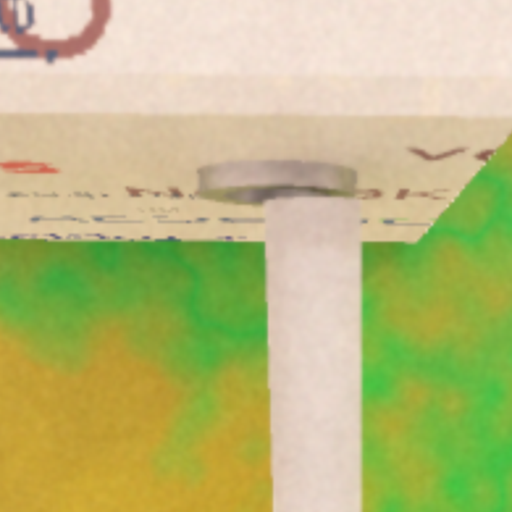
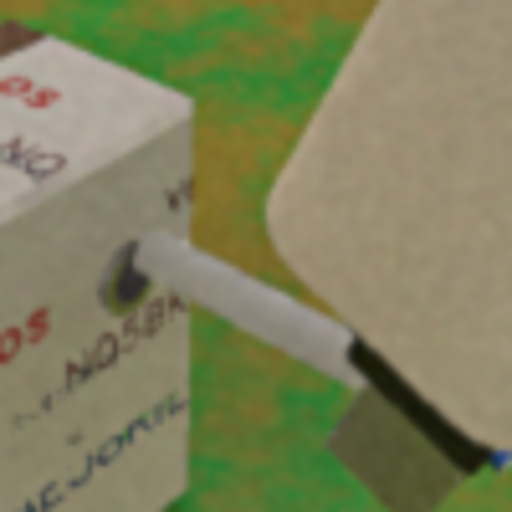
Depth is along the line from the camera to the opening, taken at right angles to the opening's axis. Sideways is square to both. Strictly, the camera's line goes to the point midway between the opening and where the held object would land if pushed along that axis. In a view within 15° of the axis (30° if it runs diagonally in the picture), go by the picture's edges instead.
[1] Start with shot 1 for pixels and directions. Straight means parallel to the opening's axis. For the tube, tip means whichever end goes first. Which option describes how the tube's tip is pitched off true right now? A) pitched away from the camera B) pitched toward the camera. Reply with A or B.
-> B
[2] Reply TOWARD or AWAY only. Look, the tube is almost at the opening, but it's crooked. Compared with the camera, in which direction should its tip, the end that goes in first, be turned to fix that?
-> AWAY
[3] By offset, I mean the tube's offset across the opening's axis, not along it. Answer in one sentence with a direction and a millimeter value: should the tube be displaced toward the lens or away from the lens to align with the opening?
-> It should be displaced 4.5 mm away from the lens.
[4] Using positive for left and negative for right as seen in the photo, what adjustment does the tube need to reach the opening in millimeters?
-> +2.7 mm
